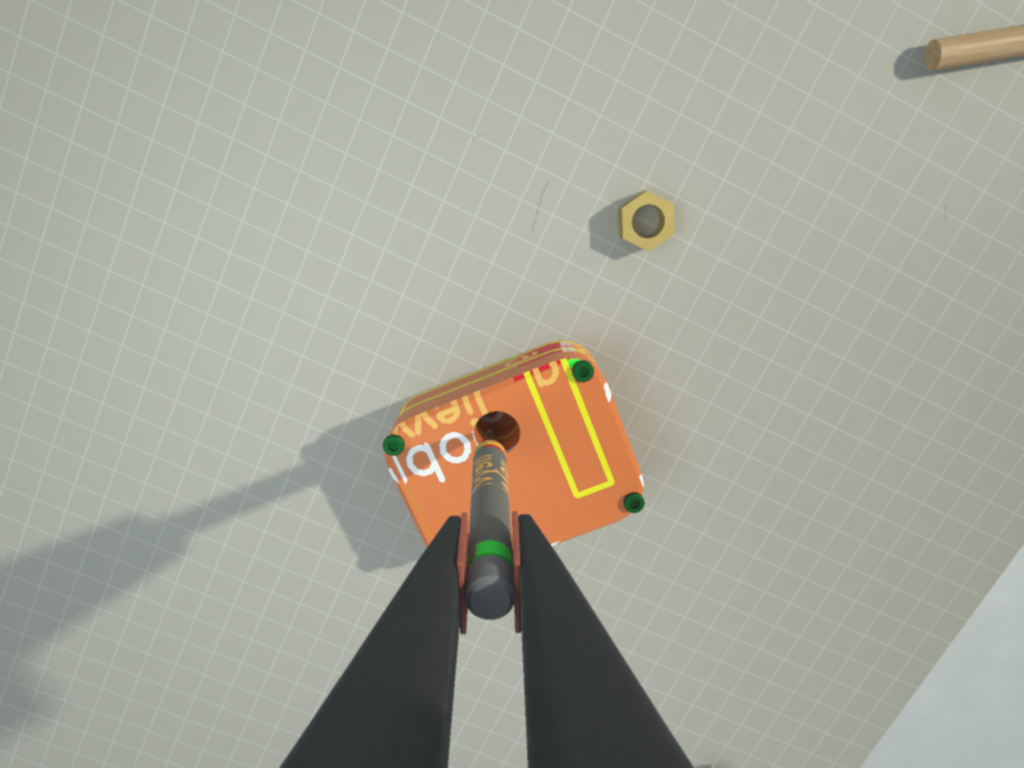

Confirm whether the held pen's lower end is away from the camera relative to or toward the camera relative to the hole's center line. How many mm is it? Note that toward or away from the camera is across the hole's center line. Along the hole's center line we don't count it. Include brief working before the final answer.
Leading end at [489, 430], hole at [496, 433]
Gap along the axis ≈ 1.3 mm
Pushed straight in, it lands at [489, 429]
Its miss has a component of 4.0 px toward the camera
Scale that way ≈ 3.1 px/mm
Offset = 4.0 / 3.1 = 1.3 mm
So: Toward, 1.3 mm
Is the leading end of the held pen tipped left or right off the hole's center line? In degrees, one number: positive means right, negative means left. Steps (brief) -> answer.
Leading end at [489, 430]
50 mm back along its center line: [489, 500]
If it were straight, that would be at [486, 500]
The difference has a component of 3.3 px right
At about 4.28 px/mm, that's 3.3 / 4.28 = 0.8 mm
Its rear end leans asin(0.8 / 50) = 1° that way, so its leading end points left
So: -1
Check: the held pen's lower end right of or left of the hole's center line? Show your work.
Leading end at [489, 430], hole at [496, 433]
Gap along the axis ≈ 1.3 mm
Pushed straight in, it lands at [489, 429]
Its miss has a component of 7.5 px left
Scale that way ≈ 3.28 px/mm
Offset = 7.5 / 3.28 = 2.3 mm
So: Left
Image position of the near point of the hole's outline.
[497, 411]
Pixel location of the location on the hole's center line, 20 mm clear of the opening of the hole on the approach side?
[496, 457]
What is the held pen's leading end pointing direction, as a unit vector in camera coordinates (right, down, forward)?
[-0.03, -0.26, 0.96]
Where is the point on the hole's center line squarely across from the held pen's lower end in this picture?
[496, 434]
